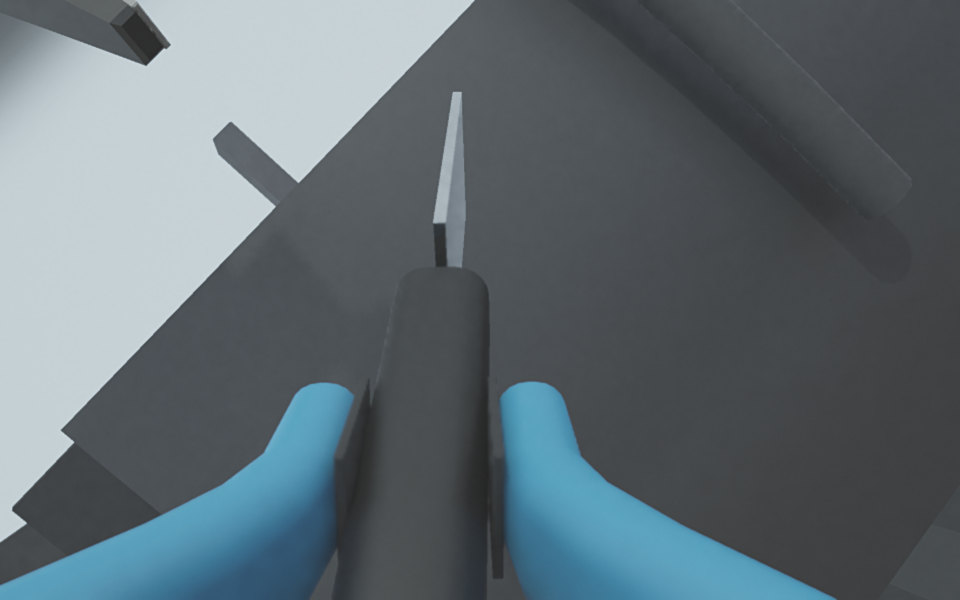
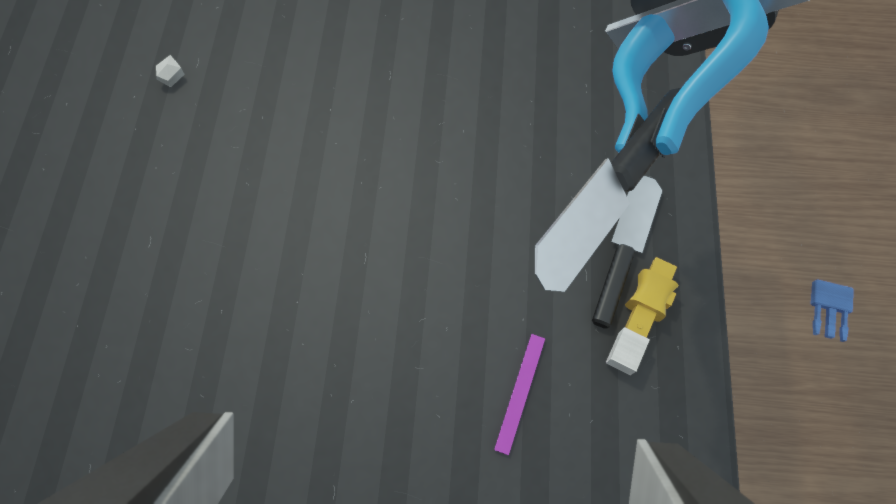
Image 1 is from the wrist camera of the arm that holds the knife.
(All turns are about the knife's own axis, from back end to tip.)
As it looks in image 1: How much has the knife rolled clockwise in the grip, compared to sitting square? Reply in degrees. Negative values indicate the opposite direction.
-2
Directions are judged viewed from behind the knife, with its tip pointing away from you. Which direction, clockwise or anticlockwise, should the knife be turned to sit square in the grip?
Clockwise
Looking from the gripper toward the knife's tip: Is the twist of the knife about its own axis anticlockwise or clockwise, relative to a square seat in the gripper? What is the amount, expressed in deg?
2° anticlockwise
